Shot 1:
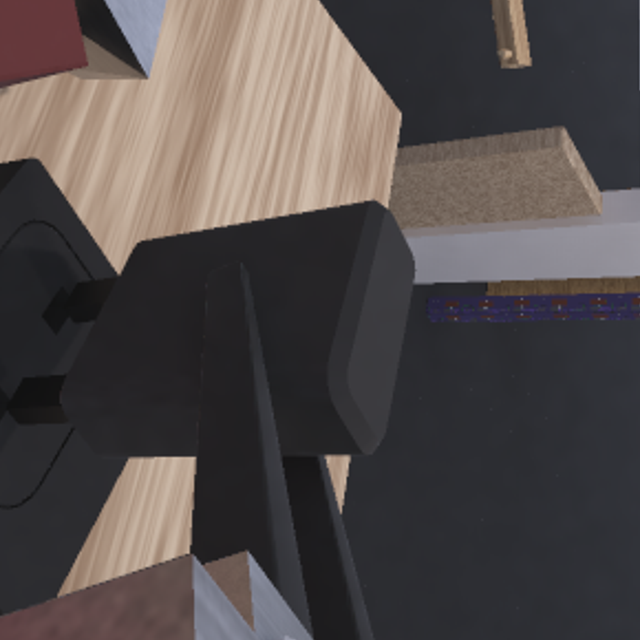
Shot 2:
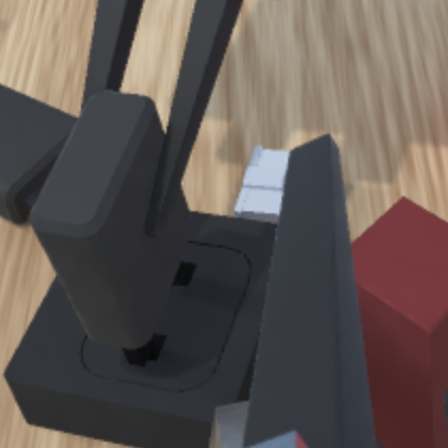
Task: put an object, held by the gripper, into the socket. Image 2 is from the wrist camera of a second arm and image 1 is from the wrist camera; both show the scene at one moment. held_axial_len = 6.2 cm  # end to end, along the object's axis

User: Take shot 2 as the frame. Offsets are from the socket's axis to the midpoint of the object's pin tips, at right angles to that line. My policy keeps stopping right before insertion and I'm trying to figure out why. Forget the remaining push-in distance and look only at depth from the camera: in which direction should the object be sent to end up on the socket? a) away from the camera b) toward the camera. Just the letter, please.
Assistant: a

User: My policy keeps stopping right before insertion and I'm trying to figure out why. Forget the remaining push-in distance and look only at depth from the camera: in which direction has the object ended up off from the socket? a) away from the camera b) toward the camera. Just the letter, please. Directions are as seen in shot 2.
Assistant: b

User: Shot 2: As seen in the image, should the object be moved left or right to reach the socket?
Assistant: Right

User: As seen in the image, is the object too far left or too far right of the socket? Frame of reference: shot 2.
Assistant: Too far left

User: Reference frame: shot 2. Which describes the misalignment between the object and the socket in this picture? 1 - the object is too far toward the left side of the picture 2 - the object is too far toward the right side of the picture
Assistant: 1

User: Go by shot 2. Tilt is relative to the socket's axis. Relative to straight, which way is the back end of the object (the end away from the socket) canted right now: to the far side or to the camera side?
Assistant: Camera side

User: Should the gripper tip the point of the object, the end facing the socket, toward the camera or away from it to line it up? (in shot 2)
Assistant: Toward the camera

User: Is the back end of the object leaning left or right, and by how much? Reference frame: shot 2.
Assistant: Left, 3°

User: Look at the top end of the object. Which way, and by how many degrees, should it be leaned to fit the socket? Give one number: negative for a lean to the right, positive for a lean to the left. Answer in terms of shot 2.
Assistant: -3°

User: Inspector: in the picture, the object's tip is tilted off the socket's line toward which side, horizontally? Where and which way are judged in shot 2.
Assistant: Right
